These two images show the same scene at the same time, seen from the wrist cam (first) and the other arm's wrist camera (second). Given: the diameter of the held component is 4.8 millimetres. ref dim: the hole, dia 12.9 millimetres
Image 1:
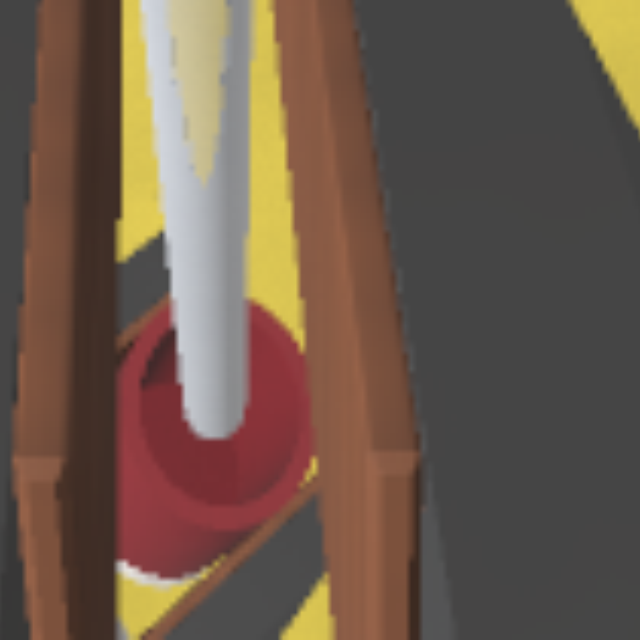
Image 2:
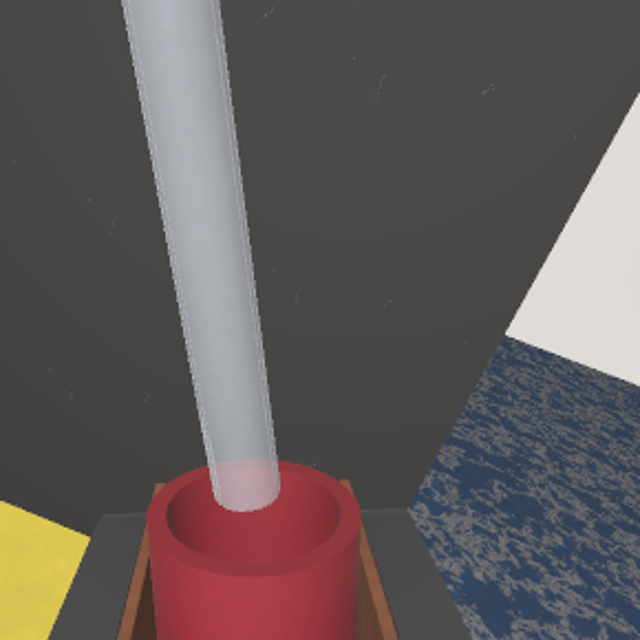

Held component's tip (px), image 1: [214, 402]
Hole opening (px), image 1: [220, 405]
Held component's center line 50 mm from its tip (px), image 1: [206, 230]
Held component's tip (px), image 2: [247, 489]
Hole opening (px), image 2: [252, 509]
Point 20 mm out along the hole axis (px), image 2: [245, 237]
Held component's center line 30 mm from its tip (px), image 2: [173, 20]
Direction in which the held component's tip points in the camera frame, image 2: [0.14, 0.88, 0.46]
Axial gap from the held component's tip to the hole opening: 2.1 mm
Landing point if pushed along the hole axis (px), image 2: [247, 514]
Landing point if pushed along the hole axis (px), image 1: [210, 407]
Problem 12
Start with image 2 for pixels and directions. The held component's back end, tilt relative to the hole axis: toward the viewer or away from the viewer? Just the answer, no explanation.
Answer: Toward
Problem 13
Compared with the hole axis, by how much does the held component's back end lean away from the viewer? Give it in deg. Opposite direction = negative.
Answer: -7
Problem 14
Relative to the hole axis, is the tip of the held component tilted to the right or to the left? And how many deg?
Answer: Right, 6°
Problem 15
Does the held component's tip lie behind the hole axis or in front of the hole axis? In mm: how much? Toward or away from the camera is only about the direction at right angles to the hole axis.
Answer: In front, 0.7 mm
